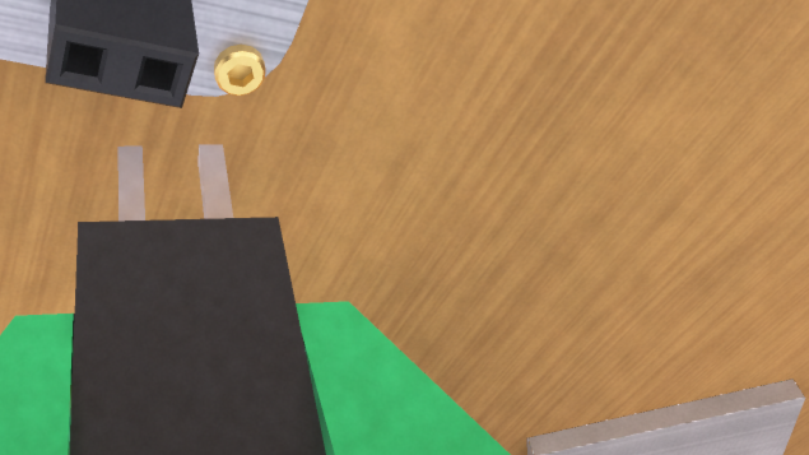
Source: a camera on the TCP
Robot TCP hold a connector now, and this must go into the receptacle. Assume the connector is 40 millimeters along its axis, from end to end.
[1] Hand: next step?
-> Roll the connector 13.9° clockwise, as seen from its back end. Shift the connector 0.0044 m left and 0.0029 m towards the camera. Then slide it straight in.

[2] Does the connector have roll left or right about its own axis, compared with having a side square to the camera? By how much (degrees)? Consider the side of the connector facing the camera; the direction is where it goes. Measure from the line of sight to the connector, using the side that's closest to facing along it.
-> right, 3.7°
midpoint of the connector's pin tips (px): (170, 155)
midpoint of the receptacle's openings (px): (121, 70)
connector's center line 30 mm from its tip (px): (189, 391)
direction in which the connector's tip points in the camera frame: [-0.08, -0.72, 0.69]
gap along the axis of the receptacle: 0.0110 m
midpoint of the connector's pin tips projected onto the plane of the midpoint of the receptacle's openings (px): (164, 91)
